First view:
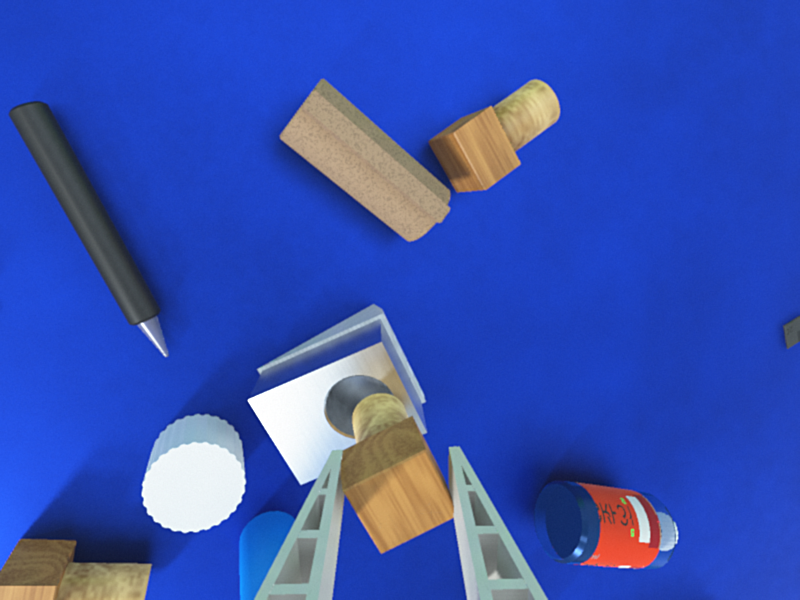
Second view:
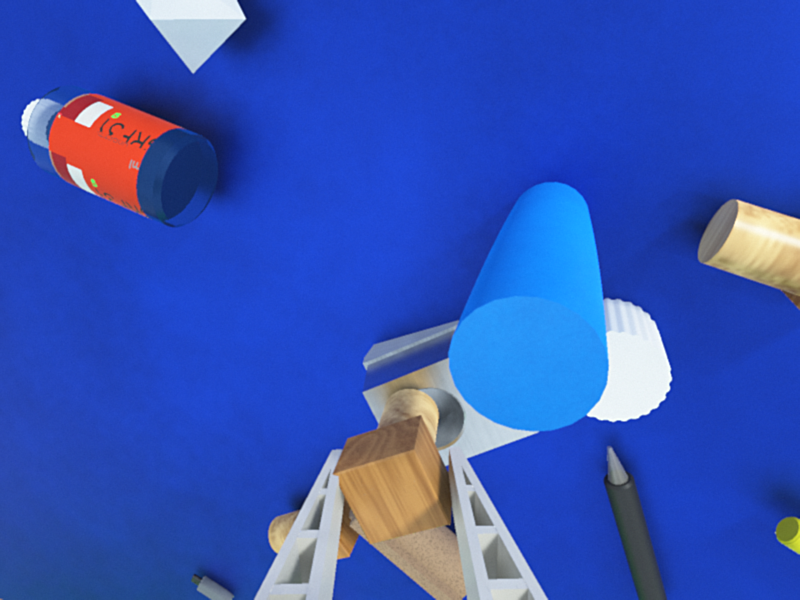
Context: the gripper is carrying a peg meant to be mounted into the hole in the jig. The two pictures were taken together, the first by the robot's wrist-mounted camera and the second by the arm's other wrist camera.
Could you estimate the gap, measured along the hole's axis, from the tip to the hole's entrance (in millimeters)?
1.4 mm

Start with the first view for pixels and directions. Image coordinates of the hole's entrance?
[359, 407]

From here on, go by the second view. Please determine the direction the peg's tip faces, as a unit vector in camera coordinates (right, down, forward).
[0.16, -0.31, 0.94]

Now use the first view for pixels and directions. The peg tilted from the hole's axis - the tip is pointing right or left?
left

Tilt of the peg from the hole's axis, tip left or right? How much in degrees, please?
left, 7 degrees

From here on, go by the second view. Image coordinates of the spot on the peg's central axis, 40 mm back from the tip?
[395, 481]

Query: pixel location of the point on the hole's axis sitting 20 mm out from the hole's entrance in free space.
[432, 450]

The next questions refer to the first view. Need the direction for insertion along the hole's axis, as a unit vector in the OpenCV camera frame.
[-0.04, -0.32, 0.95]

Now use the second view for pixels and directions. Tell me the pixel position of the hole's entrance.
[430, 420]

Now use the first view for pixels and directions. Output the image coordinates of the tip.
[379, 417]

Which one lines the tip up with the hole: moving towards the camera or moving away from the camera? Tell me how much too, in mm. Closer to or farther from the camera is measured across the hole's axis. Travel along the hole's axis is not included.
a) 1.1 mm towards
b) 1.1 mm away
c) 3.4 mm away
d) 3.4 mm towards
d

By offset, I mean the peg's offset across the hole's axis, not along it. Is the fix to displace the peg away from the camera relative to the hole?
No

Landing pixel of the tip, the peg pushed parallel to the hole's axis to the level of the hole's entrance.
[379, 415]

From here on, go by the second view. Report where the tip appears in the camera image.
[411, 413]

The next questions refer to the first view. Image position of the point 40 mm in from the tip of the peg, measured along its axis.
[398, 485]

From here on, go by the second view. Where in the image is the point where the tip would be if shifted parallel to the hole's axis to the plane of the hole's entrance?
[411, 411]

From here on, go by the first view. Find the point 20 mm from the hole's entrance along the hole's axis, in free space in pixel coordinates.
[358, 437]
